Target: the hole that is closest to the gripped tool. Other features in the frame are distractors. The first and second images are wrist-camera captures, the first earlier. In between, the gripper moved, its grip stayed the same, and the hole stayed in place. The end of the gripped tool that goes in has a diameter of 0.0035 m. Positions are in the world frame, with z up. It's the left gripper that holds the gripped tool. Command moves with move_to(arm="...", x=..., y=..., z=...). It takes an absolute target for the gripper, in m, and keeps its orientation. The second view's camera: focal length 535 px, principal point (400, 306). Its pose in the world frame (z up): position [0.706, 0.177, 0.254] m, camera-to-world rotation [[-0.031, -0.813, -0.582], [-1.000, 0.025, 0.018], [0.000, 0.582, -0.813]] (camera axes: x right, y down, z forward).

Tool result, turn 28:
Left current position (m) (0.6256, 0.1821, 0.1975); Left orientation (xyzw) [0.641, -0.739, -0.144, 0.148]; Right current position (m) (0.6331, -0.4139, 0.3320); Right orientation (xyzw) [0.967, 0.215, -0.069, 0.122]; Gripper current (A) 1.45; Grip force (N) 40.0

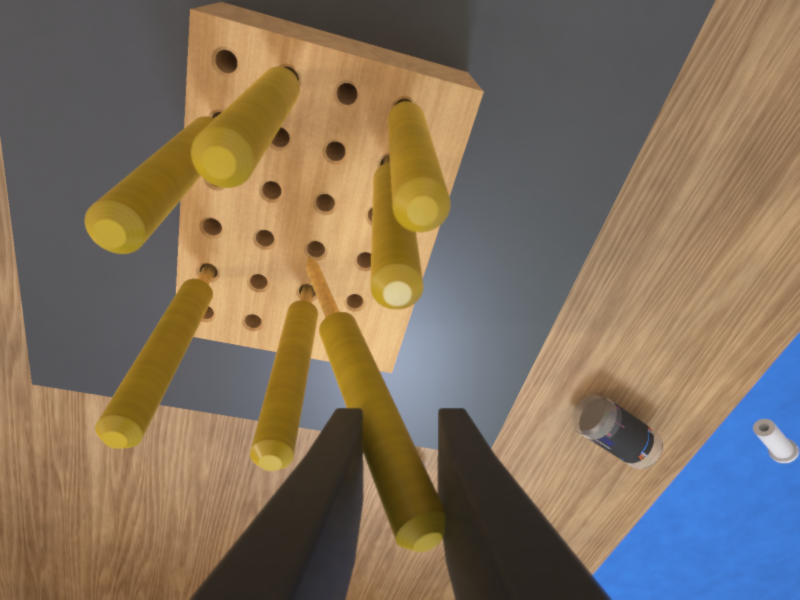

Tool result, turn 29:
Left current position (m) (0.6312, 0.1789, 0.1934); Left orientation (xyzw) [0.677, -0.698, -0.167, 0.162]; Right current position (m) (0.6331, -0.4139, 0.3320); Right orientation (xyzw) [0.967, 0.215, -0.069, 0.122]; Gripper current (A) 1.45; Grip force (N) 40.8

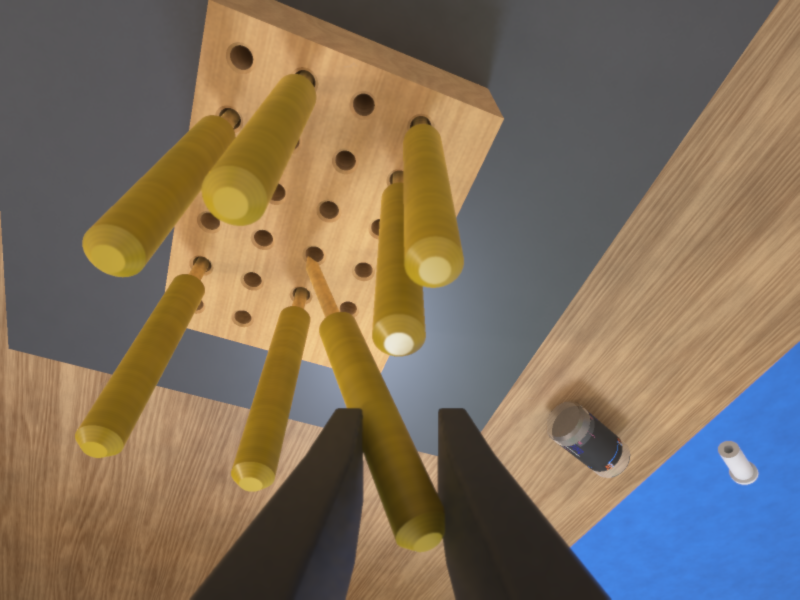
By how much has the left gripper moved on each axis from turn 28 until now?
(0.0056, -0.0032, -0.0041)
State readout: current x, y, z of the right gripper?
(0.6331, -0.4139, 0.3320)
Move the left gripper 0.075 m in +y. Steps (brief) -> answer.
Now at (0.6312, 0.1789, 0.1934)
Move by (0.0000, 0.0750, 0.0000)
x: 0.6312 + 0.0000 = 0.6312
y: 0.1789 + 0.0750 = 0.2539
z: 0.1934 + 0.0000 = 0.1934
Answer: move_to(arm="left", x=0.6312, y=0.2539, z=0.1934)
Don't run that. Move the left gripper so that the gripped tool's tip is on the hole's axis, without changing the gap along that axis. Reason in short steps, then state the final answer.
Now at (0.6312, 0.1789, 0.1934)
Move by (-0.0023, -0.0007, 0.0000)
x: 0.6312 - 0.0023 = 0.6289
y: 0.1789 - 0.0007 = 0.1782
z: 0.1934 + 0.0000 = 0.1934
Answer: move_to(arm="left", x=0.6289, y=0.1782, z=0.1934)
